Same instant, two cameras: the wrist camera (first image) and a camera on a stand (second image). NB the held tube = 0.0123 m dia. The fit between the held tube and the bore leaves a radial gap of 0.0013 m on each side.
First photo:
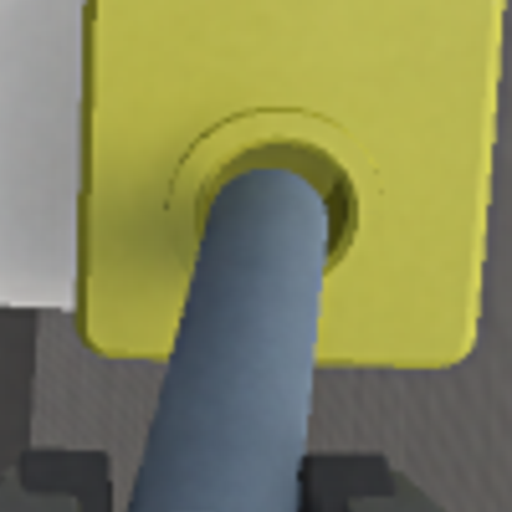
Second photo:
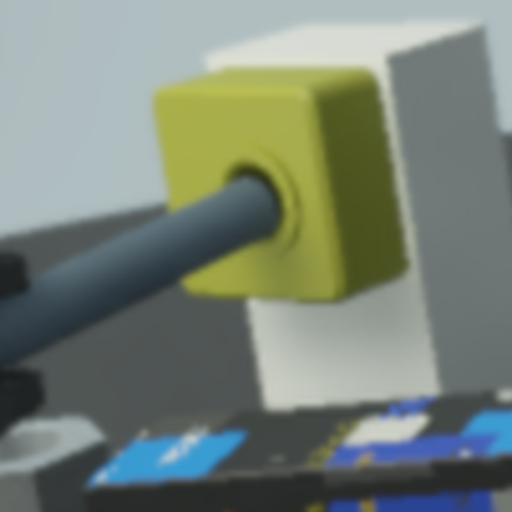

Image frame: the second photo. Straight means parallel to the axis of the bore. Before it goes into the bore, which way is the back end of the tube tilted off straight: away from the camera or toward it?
The back end is tilted 1.5° away from the camera.
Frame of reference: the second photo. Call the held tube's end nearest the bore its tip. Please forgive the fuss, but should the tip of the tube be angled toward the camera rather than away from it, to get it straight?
No
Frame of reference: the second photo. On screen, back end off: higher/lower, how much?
Lower, 4.9°
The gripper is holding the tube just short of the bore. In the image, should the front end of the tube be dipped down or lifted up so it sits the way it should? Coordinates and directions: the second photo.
down
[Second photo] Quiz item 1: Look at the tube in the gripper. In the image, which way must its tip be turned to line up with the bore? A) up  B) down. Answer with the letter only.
B
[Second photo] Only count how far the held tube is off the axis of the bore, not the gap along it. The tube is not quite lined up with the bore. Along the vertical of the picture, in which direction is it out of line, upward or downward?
Downward
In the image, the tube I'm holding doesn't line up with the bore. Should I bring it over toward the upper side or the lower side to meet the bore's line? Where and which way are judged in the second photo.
upper
